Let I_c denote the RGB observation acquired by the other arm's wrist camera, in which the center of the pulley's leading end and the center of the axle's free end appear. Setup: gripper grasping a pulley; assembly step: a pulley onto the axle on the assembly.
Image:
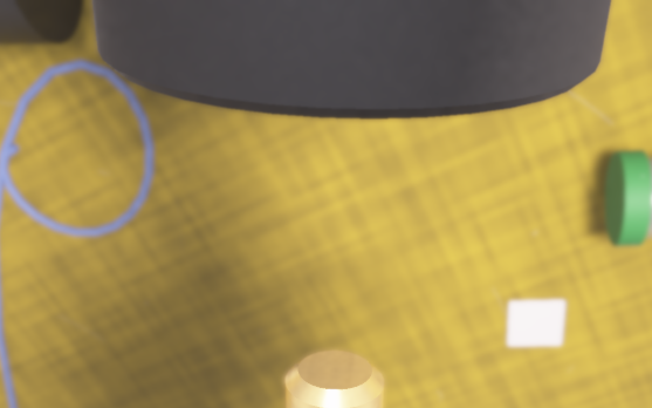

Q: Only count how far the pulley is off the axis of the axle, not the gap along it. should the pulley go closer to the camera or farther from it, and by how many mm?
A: closer to the camera, 1.8 mm

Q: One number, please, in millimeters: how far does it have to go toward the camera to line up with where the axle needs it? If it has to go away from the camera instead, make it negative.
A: +1.8 mm
